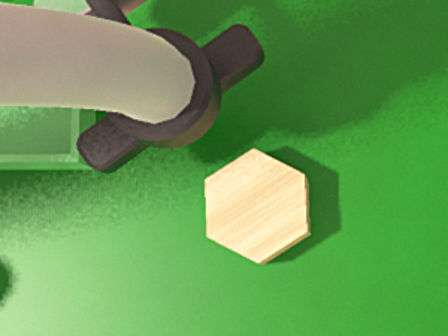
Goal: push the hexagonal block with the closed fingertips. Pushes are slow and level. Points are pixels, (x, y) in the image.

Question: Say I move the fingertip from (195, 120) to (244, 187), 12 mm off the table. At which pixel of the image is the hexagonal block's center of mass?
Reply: (258, 207)

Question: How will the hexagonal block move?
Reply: It slides along with almost no turn.
